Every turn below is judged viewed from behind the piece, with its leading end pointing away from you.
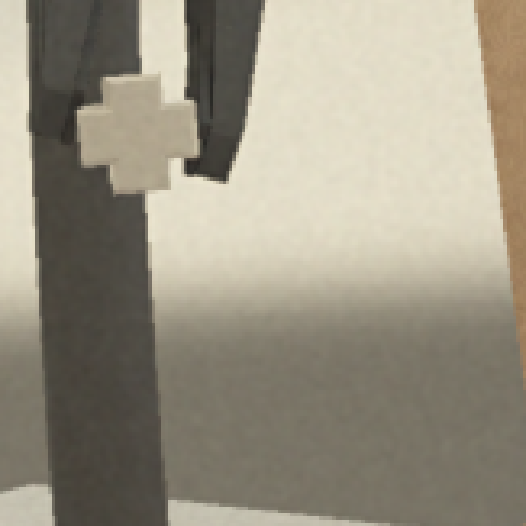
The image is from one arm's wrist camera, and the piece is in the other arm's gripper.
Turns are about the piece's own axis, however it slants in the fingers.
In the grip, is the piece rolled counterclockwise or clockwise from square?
Clockwise
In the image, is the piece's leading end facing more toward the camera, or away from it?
Toward
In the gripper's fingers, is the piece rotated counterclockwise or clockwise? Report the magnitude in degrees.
Clockwise, 19°
